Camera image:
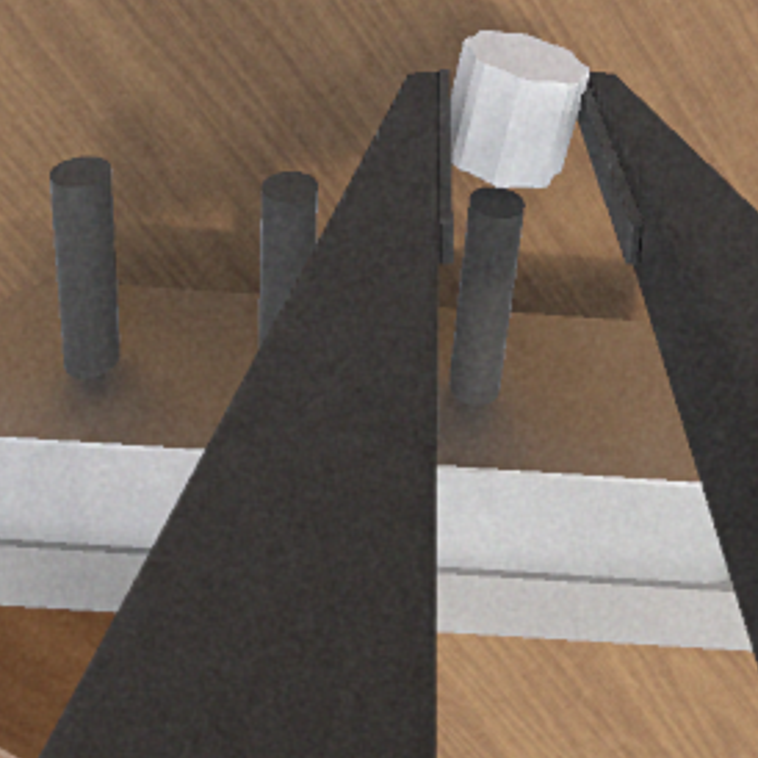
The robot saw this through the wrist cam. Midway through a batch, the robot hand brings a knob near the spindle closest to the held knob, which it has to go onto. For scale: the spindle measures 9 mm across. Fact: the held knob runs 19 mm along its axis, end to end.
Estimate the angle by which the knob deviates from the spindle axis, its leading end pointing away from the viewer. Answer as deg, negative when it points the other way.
-2.5
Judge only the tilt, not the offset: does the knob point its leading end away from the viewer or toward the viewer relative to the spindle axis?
toward
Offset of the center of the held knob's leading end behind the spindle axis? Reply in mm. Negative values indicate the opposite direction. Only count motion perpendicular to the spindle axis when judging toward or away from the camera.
7.8
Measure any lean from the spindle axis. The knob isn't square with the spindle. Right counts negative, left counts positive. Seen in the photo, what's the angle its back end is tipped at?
-6.9°
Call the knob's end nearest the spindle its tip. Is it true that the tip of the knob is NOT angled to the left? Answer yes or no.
no
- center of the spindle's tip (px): (497, 201)
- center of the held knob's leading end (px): (500, 155)
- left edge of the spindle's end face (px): (469, 197)
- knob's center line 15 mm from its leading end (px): (521, 75)
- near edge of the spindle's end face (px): (495, 218)
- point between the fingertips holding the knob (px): (510, 85)
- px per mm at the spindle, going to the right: 6.3
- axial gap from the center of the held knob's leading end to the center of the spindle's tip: 3.8 mm
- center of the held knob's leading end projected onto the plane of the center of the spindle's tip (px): (497, 175)
